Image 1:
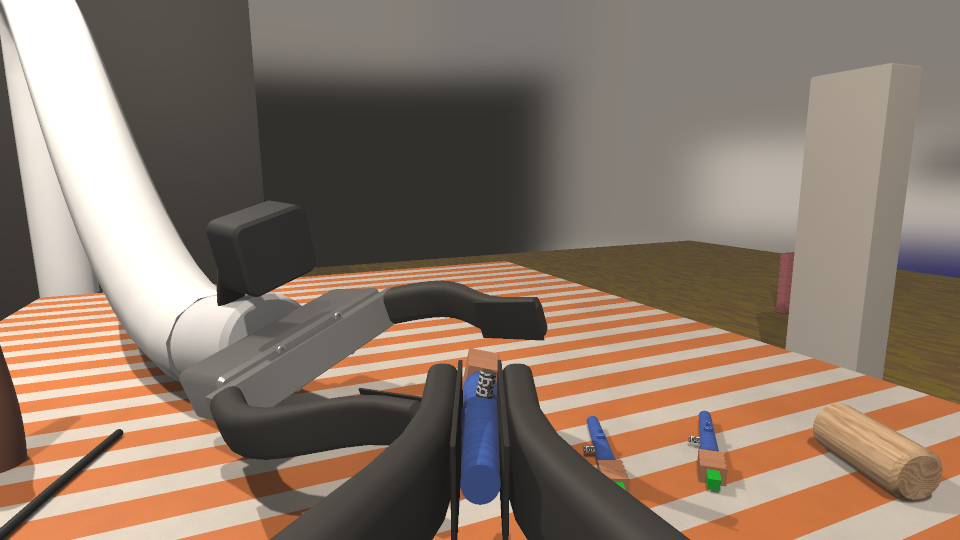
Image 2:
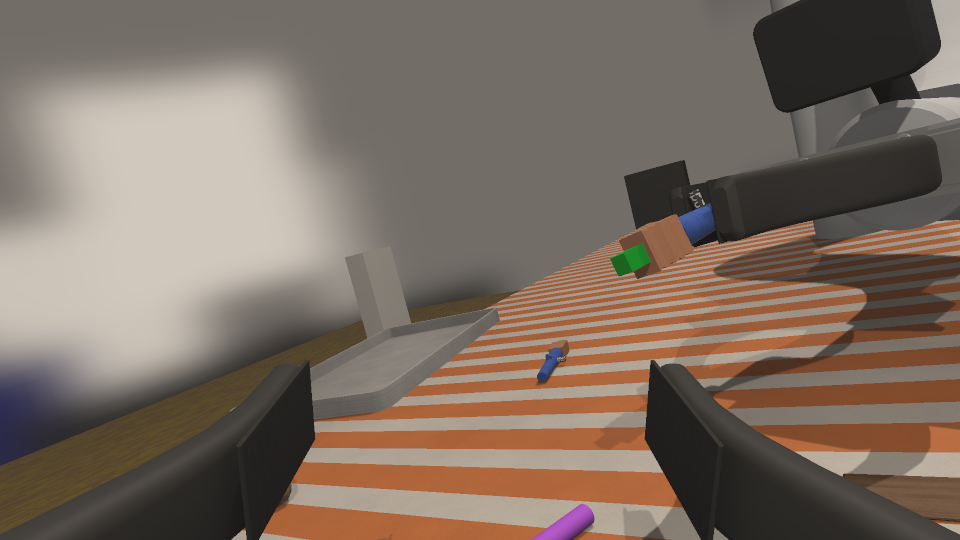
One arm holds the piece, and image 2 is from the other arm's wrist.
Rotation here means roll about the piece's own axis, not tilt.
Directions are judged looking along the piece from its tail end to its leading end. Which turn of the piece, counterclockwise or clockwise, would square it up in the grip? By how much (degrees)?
Counterclockwise, 11°
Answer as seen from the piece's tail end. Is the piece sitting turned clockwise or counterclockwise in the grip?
Clockwise
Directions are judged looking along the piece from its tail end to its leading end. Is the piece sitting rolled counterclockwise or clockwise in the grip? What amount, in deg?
Clockwise, 11°
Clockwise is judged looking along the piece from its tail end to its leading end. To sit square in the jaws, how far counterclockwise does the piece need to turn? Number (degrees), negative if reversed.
11
